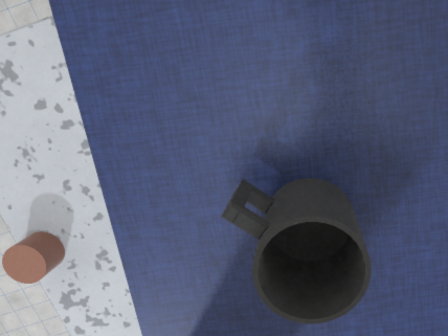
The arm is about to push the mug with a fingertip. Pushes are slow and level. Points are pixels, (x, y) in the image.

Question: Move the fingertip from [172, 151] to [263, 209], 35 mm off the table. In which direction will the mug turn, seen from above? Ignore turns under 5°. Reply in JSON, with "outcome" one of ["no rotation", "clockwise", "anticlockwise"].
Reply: {"outcome": "no rotation"}
